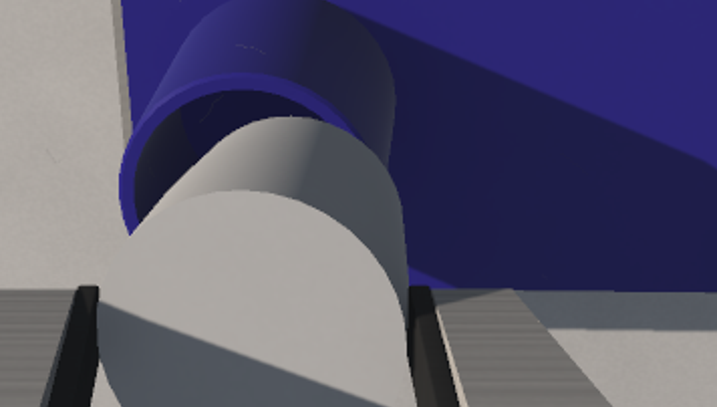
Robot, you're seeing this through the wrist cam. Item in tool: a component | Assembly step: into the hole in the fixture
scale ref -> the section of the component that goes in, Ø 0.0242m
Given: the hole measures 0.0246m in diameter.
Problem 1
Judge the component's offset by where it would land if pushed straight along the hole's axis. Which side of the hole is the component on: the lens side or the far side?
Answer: the lens side
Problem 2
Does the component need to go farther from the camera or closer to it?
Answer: Farther from the camera, by 3.9 mm.
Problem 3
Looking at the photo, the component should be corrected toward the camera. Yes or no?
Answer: No
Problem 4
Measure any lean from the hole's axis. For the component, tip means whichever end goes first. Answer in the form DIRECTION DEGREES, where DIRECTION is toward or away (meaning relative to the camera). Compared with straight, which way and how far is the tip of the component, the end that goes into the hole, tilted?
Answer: away 3.5
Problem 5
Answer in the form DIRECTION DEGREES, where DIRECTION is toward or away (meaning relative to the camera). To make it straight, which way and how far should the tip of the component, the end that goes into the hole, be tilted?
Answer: toward 3.5
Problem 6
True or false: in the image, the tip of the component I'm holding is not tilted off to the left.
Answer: True
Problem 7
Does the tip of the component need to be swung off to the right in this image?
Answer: No.
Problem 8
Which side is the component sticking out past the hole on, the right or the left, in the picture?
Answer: right
